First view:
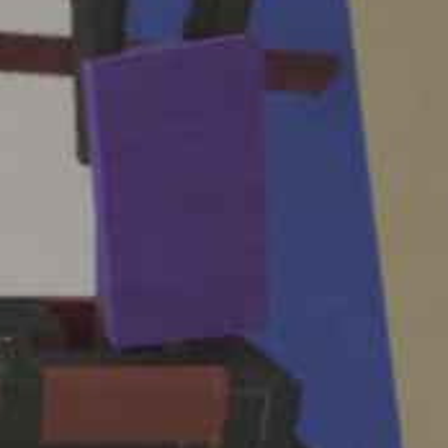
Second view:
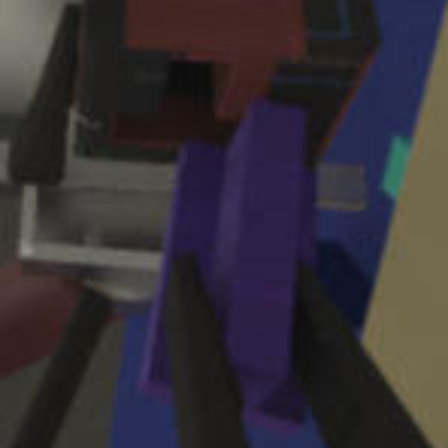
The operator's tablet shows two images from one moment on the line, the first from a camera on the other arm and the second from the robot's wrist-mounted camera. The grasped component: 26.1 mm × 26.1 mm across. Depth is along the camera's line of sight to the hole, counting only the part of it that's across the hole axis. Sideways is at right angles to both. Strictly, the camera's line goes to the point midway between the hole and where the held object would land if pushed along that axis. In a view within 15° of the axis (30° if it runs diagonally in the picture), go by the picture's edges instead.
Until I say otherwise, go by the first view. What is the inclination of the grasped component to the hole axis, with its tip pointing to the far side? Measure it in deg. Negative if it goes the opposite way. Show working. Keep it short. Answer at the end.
If it were straight, the grasped component would be seen about 72° from end-on
It's seen about 67° from end-on
Its rear end leans 72 - 67 = 5° to the near side, so its tip points to the far side
=> 5
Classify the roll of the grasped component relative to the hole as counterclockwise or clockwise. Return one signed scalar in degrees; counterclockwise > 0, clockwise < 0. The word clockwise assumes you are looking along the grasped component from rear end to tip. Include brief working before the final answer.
Across its tip, its midline runs from (98, 321) to (236, 303)
Matched to the hole, that would run from (100, 323) to (234, 302)
So it's rolled about 4° clockwise
=> -4
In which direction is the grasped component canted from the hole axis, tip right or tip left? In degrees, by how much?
Right, 9°
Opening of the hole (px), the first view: (89, 323)
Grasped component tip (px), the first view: (167, 312)
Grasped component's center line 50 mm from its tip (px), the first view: (151, 49)
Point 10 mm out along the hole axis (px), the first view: (93, 276)
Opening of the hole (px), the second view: (190, 107)
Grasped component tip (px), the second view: (258, 141)
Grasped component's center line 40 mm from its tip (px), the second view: (238, 334)
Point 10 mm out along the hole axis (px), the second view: (193, 150)
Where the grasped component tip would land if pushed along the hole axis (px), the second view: (257, 125)
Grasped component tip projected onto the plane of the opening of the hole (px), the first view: (164, 331)
